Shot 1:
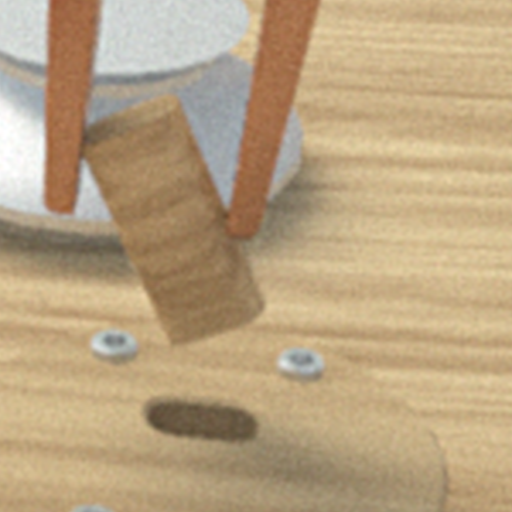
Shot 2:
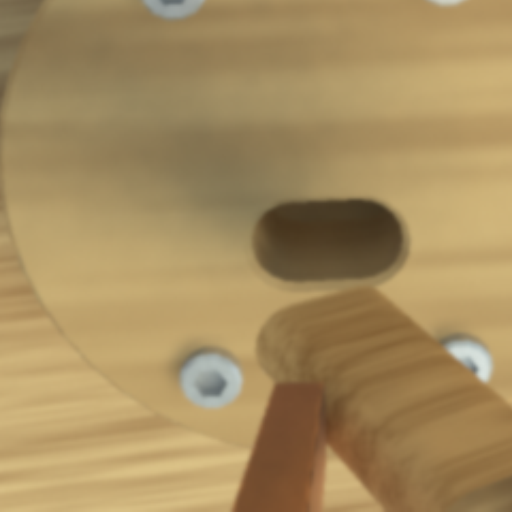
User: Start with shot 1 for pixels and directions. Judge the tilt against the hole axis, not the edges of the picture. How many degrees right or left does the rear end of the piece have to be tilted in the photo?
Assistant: 29° right.

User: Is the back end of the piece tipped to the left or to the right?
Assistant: left

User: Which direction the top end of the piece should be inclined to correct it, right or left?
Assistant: It should be inclined to the right.

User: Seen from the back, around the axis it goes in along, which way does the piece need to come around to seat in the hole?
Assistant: Counterclockwise

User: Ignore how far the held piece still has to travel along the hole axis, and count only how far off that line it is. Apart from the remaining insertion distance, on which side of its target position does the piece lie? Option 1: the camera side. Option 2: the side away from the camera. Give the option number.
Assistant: 2

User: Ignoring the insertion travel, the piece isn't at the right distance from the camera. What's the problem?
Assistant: It's too far from the camera.
